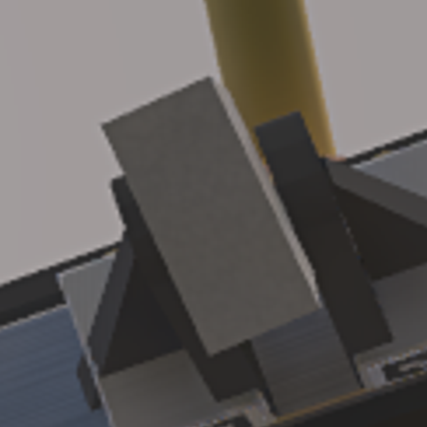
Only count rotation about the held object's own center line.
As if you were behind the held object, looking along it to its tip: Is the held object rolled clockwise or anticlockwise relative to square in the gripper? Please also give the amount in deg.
Clockwise, 3.9°

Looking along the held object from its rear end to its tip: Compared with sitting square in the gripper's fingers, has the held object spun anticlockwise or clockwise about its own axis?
Clockwise
